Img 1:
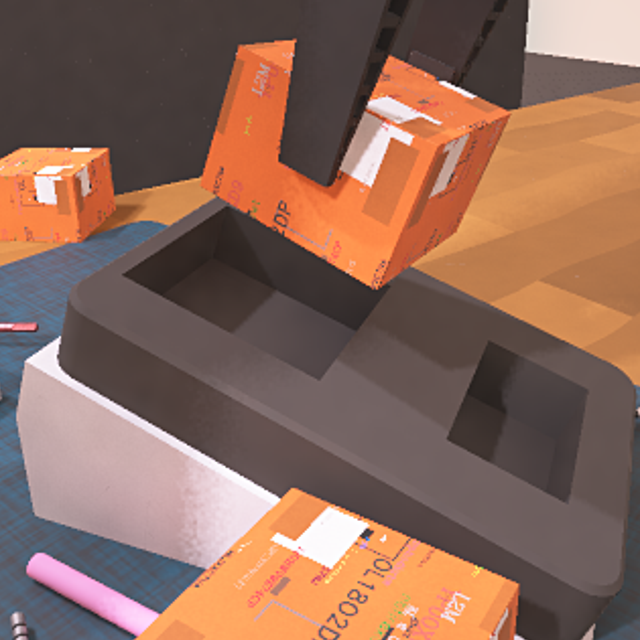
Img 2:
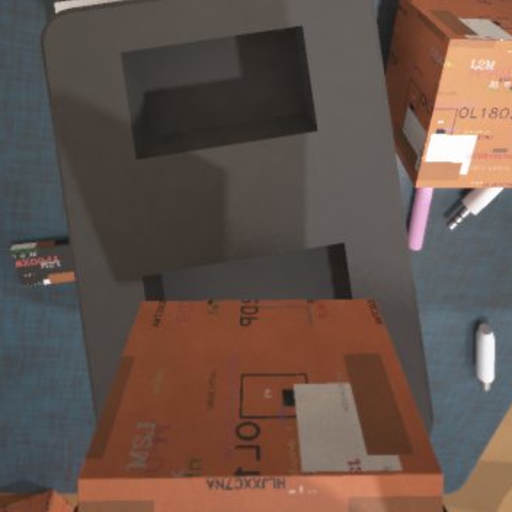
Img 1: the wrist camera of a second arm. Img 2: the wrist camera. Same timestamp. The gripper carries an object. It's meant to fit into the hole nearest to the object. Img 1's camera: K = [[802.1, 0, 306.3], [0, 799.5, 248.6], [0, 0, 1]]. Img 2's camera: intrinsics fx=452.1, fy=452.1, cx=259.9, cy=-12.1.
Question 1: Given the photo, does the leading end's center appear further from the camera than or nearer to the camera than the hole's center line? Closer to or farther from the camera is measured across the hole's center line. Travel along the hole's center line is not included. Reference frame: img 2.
nearer
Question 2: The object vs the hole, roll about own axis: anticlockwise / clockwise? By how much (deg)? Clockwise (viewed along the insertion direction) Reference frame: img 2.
8 degrees clockwise
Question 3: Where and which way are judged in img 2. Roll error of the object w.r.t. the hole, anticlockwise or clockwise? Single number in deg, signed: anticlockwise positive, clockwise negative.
-8
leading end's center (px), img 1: (335, 210)
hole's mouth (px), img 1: (267, 281)
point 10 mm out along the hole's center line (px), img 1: (276, 254)
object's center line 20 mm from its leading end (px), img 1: (358, 149)
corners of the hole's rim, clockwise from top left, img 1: (121, 274), (227, 205), (390, 286), (319, 380)
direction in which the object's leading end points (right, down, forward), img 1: [-0.31, 0.83, 0.46]
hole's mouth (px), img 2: (258, 360)
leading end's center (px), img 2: (258, 416)
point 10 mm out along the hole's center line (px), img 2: (260, 387)
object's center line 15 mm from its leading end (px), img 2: (259, 483)
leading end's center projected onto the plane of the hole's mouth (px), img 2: (255, 319)
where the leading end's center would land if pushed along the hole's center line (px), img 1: (302, 300)
